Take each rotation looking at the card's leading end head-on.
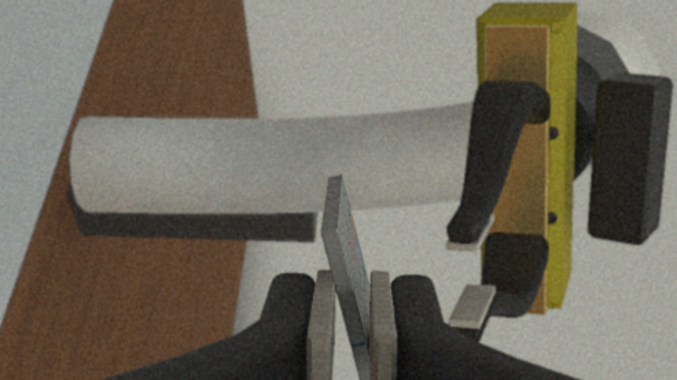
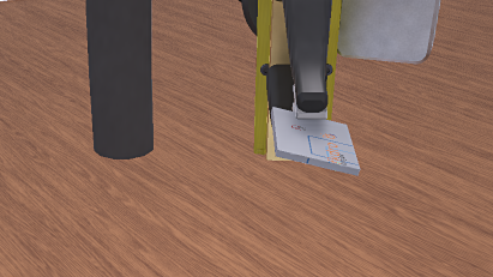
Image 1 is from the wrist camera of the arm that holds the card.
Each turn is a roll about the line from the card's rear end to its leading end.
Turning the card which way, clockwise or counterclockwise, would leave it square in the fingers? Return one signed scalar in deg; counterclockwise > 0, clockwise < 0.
+14.7

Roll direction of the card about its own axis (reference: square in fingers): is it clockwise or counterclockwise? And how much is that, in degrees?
14.7° clockwise
